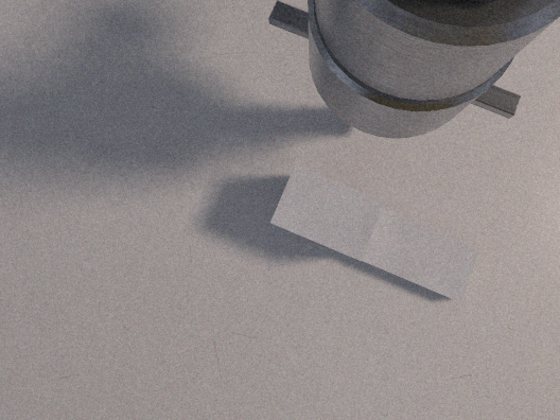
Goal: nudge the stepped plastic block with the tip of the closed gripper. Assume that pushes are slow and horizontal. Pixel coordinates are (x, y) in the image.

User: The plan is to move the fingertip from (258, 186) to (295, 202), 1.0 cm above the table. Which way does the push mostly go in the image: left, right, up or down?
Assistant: right

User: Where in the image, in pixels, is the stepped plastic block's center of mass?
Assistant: (352, 225)

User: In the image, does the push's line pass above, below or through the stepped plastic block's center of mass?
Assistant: Through it

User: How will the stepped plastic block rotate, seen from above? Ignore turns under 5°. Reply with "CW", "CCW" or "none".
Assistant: none
